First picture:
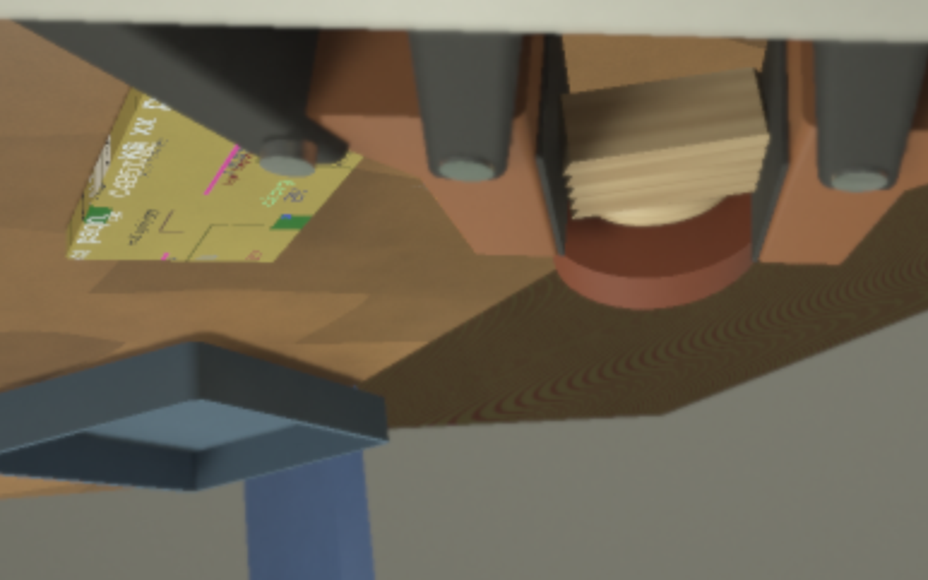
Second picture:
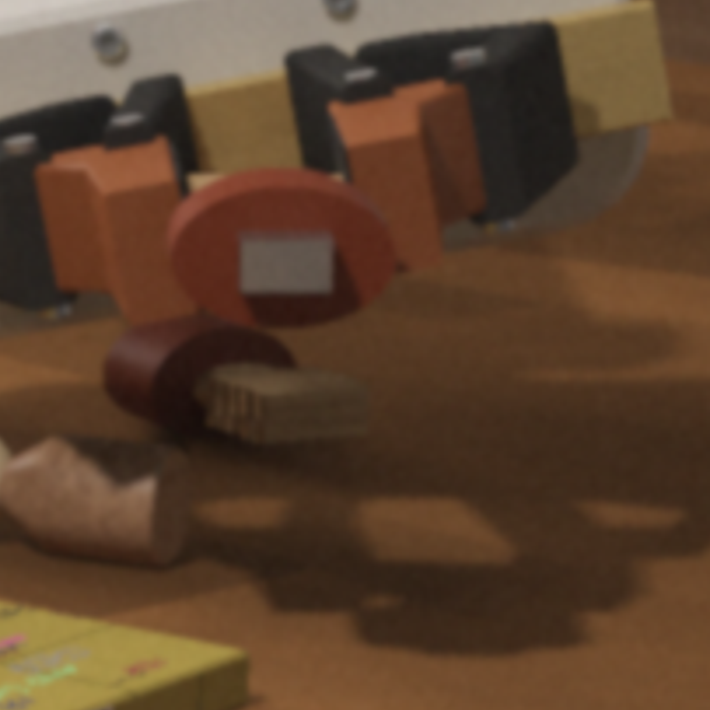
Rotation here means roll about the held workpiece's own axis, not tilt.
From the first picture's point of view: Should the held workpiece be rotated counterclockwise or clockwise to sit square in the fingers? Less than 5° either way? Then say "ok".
clockwise
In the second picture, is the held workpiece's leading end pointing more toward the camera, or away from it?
toward
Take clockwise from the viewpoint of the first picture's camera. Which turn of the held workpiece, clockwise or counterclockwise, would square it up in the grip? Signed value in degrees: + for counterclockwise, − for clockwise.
-11
